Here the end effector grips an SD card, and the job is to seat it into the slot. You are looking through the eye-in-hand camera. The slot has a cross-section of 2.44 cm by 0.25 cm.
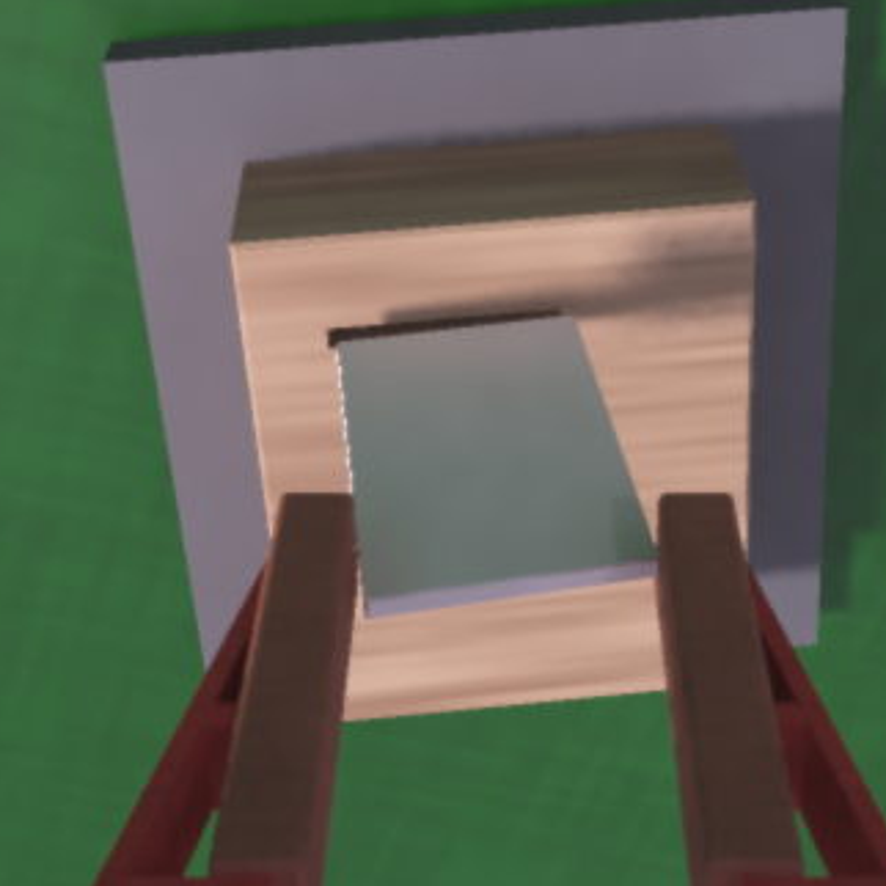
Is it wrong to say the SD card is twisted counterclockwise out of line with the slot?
Yes

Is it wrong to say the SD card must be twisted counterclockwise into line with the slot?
No

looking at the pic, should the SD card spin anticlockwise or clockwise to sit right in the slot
anticlockwise

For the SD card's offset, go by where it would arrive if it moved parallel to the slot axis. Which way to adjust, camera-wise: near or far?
Far.

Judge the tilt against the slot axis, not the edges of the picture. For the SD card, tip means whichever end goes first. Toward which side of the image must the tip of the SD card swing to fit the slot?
Right

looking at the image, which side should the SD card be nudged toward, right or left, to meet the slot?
left

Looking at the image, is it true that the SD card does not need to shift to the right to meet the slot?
Yes

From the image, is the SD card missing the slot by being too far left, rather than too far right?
No
